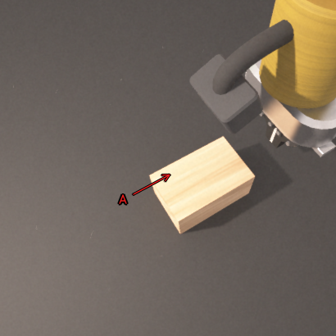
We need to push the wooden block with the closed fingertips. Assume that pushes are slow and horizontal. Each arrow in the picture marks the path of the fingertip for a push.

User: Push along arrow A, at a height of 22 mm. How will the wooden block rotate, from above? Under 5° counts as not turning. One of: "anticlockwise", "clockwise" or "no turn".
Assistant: clockwise
